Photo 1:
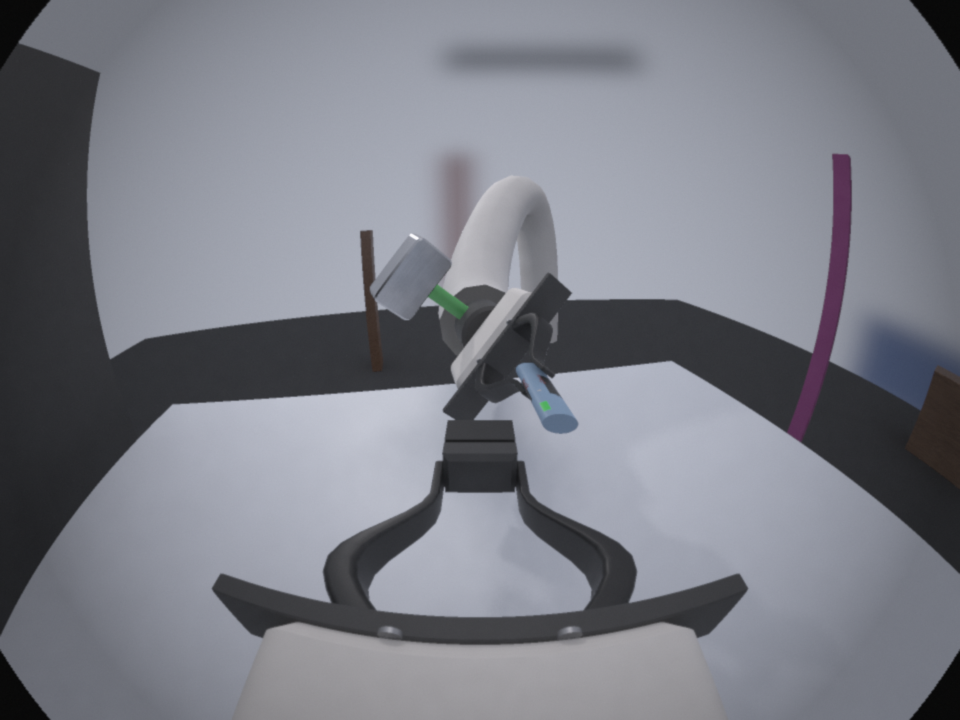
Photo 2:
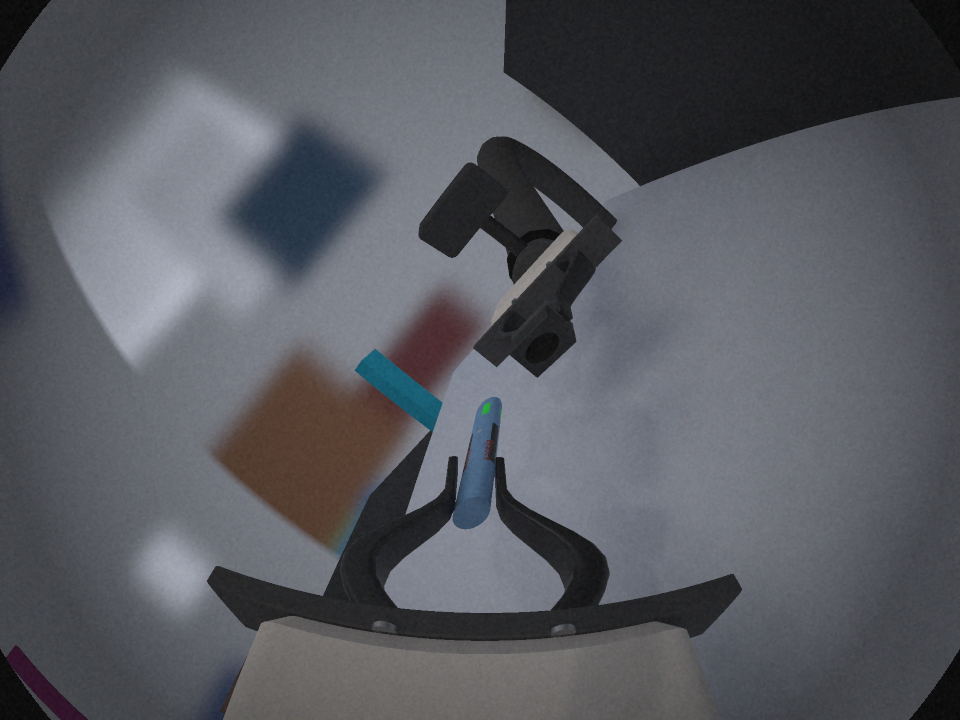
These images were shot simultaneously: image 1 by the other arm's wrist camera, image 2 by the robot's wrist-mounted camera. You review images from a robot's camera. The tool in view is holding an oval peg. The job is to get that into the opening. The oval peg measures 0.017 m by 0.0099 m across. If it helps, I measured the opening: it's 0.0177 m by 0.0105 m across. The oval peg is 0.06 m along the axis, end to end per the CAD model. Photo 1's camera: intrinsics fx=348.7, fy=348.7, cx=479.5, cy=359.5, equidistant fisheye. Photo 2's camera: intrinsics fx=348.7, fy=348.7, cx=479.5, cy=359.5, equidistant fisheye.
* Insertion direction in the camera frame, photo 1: [0.00, 0.35, -0.94]
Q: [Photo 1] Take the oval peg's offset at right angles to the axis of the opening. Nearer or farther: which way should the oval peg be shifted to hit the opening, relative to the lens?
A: Nearer
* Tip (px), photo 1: (560, 424)
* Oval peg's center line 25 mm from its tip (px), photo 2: (482, 445)
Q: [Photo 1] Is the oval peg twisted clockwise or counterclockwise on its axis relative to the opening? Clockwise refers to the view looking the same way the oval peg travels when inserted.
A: Counterclockwise
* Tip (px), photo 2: (488, 412)
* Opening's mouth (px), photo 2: (542, 348)
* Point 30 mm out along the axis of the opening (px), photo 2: (541, 384)
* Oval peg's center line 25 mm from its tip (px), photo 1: (545, 398)
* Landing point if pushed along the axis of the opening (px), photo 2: (492, 397)
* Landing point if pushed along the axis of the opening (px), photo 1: (566, 438)
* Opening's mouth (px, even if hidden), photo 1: (479, 438)
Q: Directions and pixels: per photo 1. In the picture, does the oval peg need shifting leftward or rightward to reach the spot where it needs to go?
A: It needs shifting leftward.
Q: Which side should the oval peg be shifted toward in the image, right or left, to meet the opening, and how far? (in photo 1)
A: Left, 33.6 mm
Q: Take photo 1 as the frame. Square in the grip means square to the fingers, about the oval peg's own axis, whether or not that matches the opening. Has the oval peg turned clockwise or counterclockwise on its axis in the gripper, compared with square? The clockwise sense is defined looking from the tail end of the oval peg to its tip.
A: Clockwise
